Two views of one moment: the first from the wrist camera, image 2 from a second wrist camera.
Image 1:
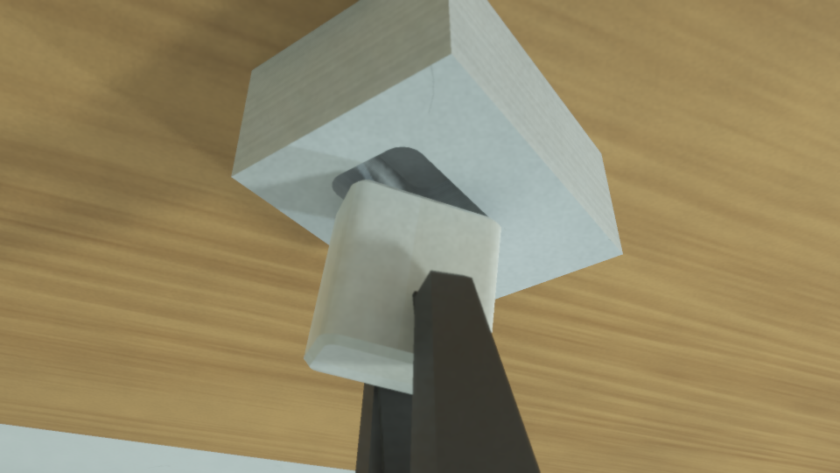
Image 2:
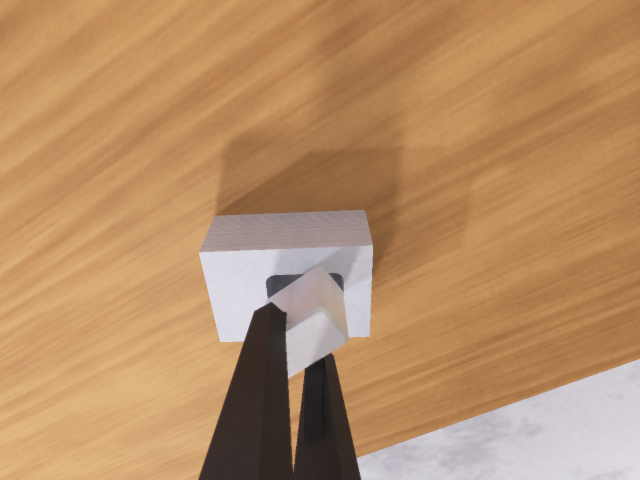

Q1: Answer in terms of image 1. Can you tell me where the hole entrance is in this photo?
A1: [415, 206]
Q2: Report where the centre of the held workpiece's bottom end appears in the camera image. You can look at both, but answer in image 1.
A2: [417, 217]
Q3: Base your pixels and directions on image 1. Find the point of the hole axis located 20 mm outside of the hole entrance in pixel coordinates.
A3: [415, 349]
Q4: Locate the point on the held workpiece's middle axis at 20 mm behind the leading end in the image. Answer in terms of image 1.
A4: [394, 369]
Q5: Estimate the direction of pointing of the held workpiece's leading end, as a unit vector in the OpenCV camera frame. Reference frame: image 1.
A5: [0.13, -0.86, 0.50]
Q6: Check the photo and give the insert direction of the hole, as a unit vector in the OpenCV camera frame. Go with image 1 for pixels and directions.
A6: [-0.01, -0.81, 0.58]
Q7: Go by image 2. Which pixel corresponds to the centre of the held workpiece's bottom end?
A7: [304, 297]
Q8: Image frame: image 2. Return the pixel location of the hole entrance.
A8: [305, 293]
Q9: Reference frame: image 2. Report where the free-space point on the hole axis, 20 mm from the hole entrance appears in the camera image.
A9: [304, 350]
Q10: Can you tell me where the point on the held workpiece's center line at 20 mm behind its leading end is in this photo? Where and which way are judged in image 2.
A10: [301, 344]
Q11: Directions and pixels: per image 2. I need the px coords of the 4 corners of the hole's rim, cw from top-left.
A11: [264, 275], [343, 272], [344, 309], [269, 312]
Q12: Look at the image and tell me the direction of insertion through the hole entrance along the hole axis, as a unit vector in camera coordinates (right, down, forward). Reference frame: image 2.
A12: [-0.01, -0.53, 0.85]
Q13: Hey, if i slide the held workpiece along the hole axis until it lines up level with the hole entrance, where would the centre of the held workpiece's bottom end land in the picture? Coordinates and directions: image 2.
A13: [304, 293]
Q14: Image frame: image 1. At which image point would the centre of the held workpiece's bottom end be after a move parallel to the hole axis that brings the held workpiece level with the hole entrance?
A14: [417, 207]
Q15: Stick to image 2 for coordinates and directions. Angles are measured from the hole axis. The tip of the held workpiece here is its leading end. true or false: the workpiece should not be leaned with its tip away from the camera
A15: true
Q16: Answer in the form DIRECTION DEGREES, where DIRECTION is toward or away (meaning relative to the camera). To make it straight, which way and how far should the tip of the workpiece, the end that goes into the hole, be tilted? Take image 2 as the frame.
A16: toward 9.9
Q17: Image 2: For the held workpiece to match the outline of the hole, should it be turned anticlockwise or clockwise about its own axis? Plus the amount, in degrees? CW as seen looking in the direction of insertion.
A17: Clockwise, 34.2 degrees
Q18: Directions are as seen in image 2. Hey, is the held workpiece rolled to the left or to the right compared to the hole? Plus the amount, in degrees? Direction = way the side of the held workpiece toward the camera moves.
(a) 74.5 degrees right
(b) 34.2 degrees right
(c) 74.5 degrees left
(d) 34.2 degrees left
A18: d
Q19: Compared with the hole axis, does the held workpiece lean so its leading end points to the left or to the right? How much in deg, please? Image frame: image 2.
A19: Right, 0.7 degrees
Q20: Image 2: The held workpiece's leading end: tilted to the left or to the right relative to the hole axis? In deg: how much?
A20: Right, 0.7 degrees
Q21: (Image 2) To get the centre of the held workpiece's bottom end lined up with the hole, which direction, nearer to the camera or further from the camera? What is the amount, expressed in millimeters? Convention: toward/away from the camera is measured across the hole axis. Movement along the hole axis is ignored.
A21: Nearer, 0.2 mm
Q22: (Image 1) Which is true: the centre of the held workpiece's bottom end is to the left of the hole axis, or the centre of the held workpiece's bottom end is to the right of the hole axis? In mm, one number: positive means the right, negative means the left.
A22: 0.4
